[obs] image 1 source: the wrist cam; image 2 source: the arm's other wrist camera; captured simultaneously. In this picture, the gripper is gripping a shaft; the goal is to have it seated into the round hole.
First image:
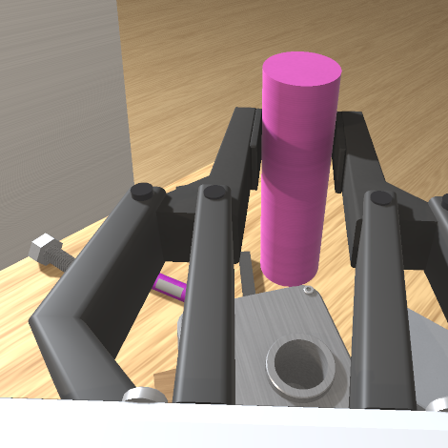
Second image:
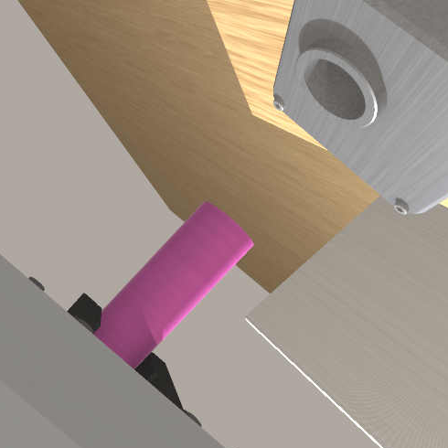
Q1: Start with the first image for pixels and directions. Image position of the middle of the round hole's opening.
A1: [301, 363]
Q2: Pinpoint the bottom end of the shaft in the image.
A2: [289, 263]
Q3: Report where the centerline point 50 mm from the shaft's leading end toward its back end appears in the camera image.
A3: [296, 149]
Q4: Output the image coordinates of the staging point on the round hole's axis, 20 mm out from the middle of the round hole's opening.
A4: [308, 333]
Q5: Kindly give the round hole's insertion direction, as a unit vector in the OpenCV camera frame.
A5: [-0.12, 0.79, 0.60]
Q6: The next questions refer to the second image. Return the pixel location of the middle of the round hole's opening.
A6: [333, 90]
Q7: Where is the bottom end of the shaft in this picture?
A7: [227, 223]
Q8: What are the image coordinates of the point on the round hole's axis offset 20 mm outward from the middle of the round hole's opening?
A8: [280, 139]
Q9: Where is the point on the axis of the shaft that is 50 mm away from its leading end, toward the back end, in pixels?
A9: [121, 336]
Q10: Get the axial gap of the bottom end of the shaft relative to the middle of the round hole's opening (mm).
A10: 44.7 mm
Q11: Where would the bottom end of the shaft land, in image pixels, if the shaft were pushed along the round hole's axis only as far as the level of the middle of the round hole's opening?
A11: [335, 124]
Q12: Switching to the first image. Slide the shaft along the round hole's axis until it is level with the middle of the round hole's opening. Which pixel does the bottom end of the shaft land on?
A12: [277, 336]
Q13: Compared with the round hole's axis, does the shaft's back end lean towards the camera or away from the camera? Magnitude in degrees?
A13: Towards, 1°
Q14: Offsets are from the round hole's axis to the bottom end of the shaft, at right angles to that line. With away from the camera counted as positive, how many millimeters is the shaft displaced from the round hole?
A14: 9.6 mm
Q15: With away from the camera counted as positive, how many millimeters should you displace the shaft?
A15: -9.6 mm
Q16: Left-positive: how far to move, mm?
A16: -11.8 mm
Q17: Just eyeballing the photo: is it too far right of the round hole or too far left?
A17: It's too far left.
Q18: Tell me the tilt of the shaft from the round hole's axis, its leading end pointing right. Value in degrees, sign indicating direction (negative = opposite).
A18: +4
